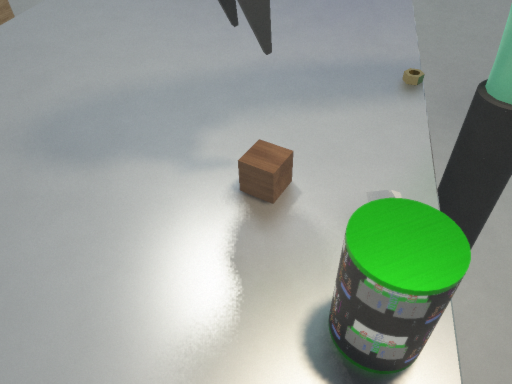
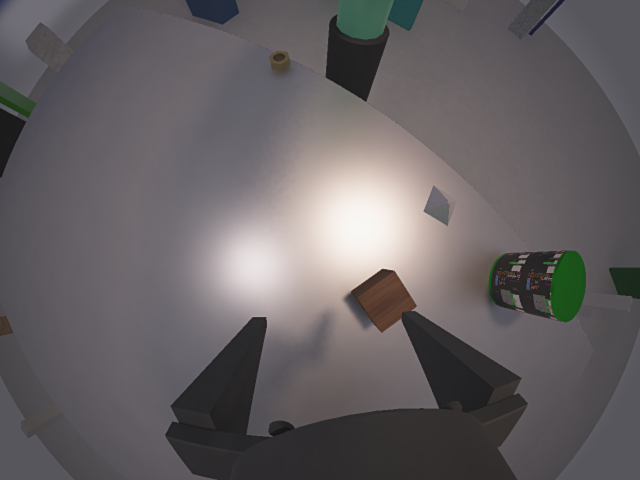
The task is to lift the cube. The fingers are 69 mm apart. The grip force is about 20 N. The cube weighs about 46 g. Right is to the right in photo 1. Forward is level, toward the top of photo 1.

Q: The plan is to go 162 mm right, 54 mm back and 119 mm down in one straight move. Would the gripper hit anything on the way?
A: No.
